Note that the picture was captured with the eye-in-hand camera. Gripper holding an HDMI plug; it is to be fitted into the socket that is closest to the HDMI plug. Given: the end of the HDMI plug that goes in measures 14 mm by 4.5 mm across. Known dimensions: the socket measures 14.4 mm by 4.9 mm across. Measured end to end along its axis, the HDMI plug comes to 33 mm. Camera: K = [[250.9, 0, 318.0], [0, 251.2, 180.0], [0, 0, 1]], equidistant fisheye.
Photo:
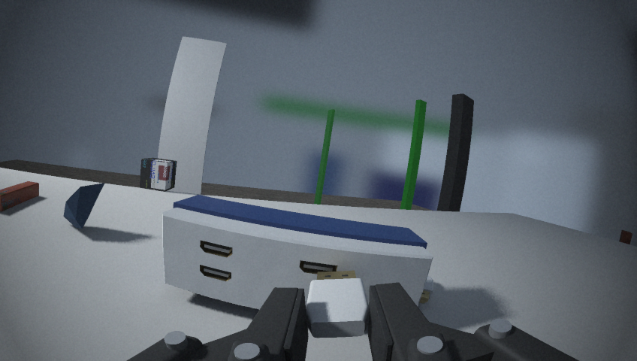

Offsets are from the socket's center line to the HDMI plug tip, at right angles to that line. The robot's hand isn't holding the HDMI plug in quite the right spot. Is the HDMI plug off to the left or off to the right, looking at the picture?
It's off to the right.

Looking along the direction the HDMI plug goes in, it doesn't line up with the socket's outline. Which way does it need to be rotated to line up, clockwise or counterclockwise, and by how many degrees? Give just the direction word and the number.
clockwise 11.9

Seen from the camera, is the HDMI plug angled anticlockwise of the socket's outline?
Yes

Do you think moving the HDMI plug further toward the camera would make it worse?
No

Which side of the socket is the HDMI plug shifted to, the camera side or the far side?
The far side, 3 mm.

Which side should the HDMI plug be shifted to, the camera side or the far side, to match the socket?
The camera side, 3 mm.

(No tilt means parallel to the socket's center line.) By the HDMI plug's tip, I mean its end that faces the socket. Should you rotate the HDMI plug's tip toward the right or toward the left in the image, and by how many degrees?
Toward the left, 2.6°
